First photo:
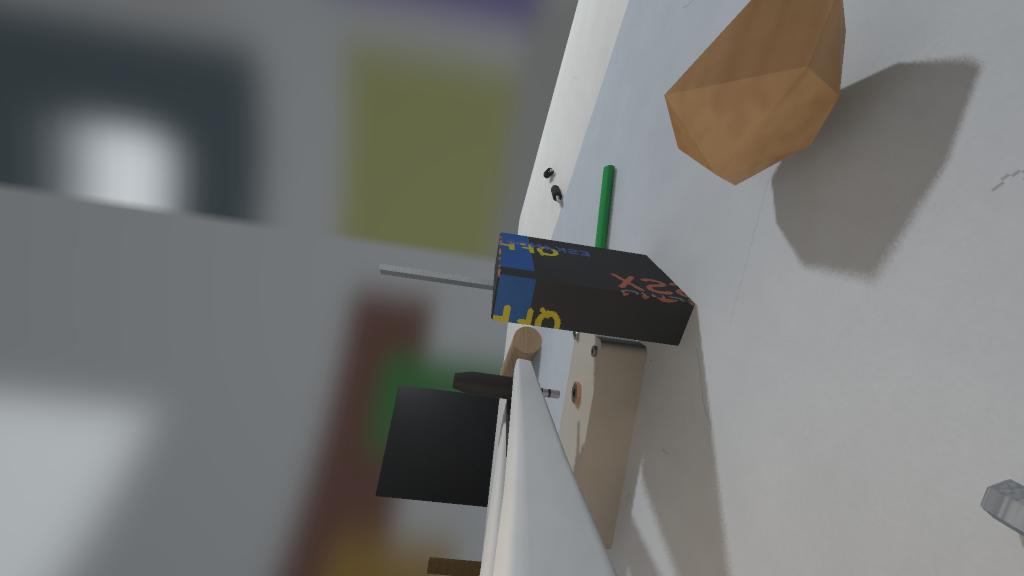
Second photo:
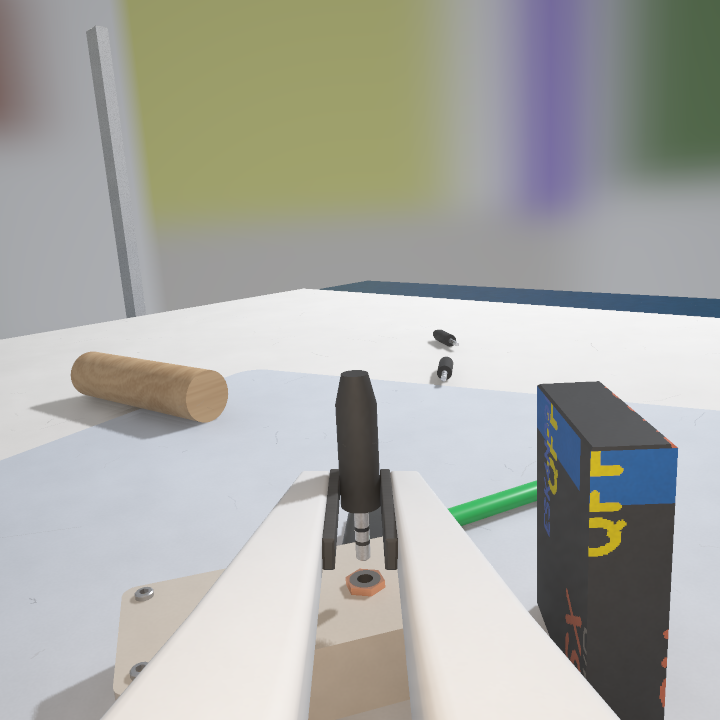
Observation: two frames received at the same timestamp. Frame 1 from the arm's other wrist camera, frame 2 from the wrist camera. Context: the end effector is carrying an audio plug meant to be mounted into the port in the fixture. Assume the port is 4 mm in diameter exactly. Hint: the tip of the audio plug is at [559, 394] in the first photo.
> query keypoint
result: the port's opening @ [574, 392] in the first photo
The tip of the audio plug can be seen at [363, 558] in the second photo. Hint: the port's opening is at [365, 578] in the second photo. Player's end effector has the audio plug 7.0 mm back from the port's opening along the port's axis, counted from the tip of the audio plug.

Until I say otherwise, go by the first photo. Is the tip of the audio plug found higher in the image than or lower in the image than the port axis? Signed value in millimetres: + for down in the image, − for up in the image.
2

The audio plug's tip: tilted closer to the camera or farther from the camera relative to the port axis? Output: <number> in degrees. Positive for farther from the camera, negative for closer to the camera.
1

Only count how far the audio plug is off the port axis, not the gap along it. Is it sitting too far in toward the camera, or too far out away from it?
Too far in toward the camera
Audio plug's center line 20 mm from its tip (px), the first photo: [513, 388]
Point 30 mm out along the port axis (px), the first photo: [506, 384]
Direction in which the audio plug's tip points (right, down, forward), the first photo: [0.98, 0.16, 0.09]
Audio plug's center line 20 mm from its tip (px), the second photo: [359, 480]
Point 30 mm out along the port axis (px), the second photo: [357, 464]
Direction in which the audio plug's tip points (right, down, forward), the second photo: [0.05, 0.97, 0.23]
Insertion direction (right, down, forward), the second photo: [0.06, 0.97, 0.23]
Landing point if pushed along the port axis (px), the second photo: [365, 584]
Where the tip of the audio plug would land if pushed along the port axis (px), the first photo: [575, 396]

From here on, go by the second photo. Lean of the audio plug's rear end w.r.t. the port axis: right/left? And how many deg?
1 deg right
